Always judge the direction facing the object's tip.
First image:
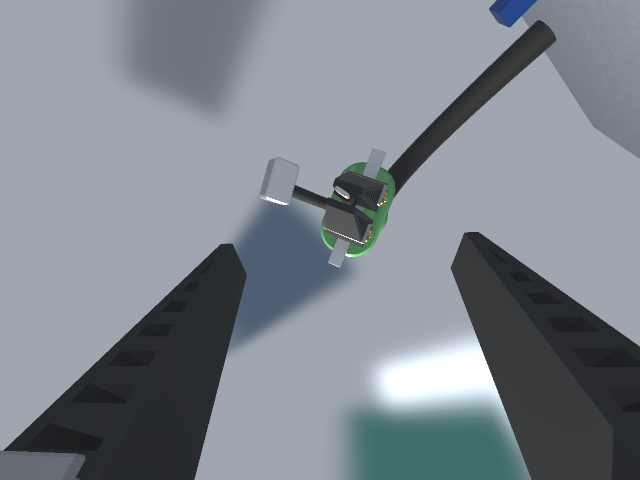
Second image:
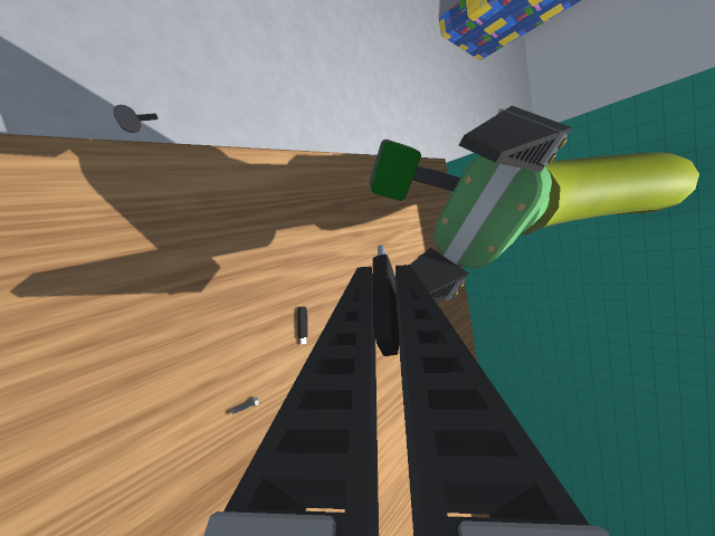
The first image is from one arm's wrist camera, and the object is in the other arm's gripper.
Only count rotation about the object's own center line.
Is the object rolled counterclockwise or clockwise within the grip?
clockwise
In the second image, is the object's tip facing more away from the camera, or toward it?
away
